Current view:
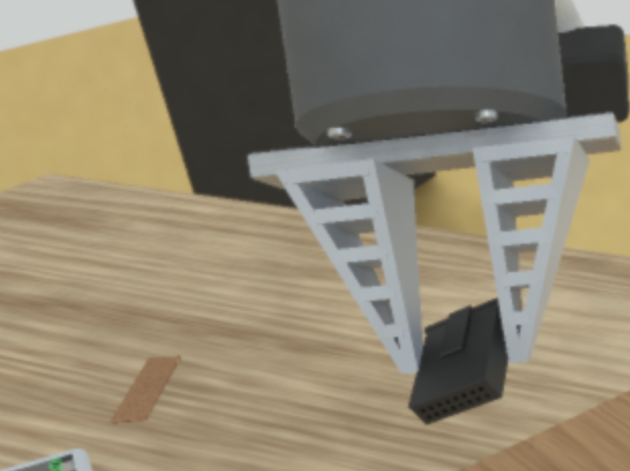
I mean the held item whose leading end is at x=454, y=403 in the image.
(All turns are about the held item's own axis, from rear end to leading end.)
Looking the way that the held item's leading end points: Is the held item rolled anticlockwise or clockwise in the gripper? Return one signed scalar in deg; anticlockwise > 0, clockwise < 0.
-21
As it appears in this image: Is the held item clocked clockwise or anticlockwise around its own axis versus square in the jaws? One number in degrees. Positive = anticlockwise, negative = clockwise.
21
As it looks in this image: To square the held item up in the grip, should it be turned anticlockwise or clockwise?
Clockwise
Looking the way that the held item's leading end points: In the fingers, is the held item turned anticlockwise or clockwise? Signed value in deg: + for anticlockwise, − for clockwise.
-21
